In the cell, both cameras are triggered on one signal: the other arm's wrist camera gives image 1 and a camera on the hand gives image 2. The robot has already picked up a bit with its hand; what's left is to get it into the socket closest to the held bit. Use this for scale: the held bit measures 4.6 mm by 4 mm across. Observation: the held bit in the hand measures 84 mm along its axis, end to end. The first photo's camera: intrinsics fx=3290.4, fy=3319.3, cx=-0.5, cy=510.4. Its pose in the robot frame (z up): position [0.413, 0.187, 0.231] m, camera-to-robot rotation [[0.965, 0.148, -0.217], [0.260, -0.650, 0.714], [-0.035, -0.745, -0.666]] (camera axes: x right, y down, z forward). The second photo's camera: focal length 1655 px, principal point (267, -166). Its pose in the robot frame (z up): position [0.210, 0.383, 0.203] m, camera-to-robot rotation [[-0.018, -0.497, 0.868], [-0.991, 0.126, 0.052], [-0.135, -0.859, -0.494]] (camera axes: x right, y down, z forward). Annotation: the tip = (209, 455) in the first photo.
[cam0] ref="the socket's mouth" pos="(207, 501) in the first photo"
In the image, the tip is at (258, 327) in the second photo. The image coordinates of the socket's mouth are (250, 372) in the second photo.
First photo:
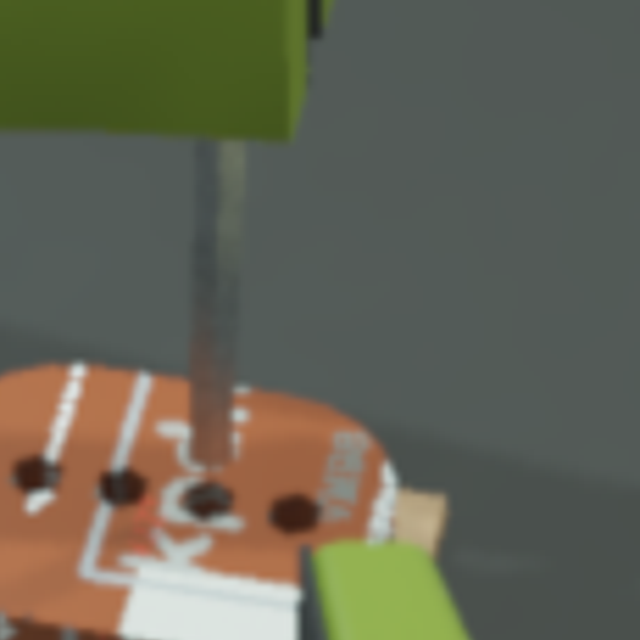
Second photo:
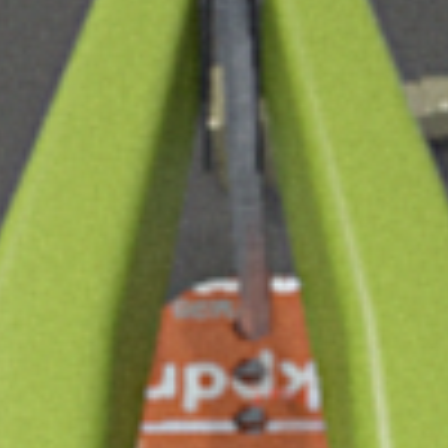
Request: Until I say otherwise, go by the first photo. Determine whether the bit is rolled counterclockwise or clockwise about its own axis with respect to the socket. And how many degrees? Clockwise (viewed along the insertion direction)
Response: Unclear from this view: probably between 4° clockwise and 27° counterclockwise. I'd look again from closer, or from another side.
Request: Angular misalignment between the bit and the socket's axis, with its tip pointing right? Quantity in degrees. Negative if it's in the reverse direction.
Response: -3
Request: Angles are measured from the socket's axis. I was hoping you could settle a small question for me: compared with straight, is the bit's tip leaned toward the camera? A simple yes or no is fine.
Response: Yes
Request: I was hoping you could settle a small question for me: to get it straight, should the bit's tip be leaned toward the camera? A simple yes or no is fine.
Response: No
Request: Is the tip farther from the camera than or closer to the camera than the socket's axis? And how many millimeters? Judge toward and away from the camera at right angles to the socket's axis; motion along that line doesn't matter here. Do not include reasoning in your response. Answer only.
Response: 1.2 mm closer
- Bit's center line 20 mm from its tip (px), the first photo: (215, 289)
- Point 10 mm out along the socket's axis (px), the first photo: (204, 426)
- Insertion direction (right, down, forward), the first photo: [0.07, 0.65, 0.76]
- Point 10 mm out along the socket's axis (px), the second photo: (250, 318)
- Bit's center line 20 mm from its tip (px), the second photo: (249, 209)
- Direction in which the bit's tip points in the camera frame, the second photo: [0.05, 0.88, 0.46]
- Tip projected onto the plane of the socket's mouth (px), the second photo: (258, 368)
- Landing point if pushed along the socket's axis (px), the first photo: (211, 511)
